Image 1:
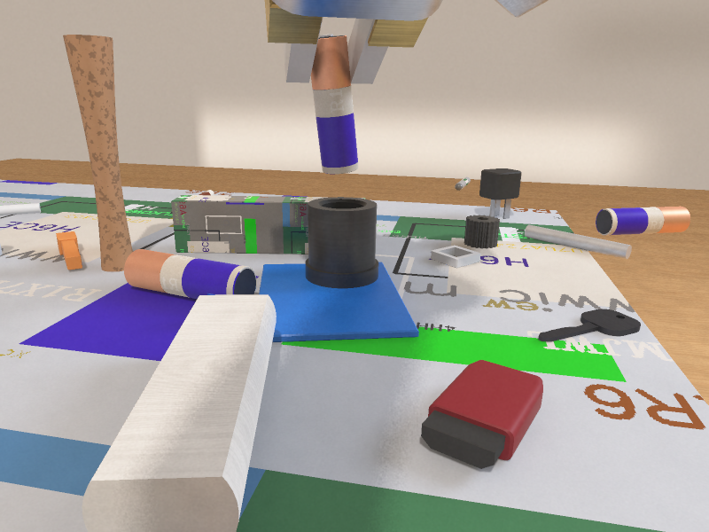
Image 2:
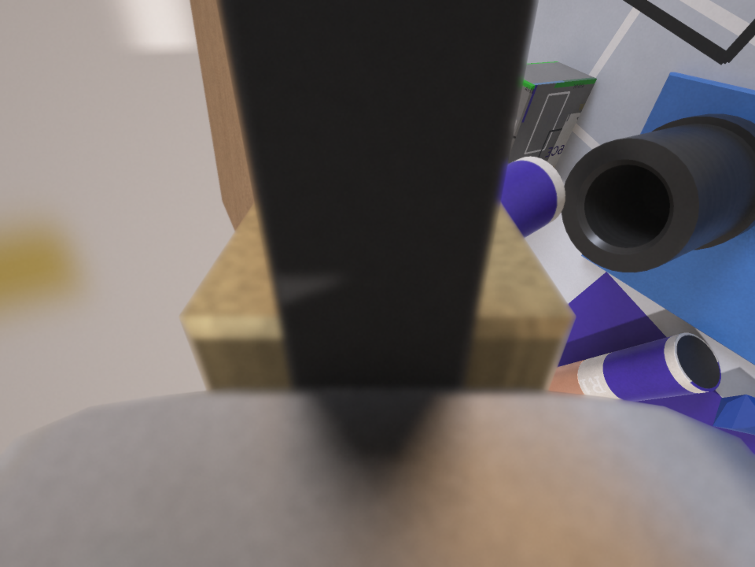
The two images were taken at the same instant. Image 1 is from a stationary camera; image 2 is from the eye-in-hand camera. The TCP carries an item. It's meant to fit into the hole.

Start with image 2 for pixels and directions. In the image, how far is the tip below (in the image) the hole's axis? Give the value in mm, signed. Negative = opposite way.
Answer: -12.1
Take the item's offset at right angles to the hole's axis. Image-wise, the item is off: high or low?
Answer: High
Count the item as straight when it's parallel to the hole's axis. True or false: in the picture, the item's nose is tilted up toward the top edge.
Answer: True
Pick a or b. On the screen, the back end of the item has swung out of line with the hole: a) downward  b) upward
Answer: a
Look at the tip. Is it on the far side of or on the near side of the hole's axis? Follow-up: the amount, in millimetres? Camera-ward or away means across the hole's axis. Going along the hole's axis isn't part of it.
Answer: Far side, 13.2 mm
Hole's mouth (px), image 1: [342, 203]
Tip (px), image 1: [340, 169]
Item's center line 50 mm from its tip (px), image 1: [330, 77]
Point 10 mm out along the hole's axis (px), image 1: [342, 185]
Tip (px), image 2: [533, 191]
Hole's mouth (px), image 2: [619, 208]
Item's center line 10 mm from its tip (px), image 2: [510, 203]
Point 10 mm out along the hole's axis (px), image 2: [597, 216]
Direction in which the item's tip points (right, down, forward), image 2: [0.81, -0.43, 0.40]
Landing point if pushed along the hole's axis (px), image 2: [569, 182]
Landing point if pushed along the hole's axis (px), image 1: [340, 197]
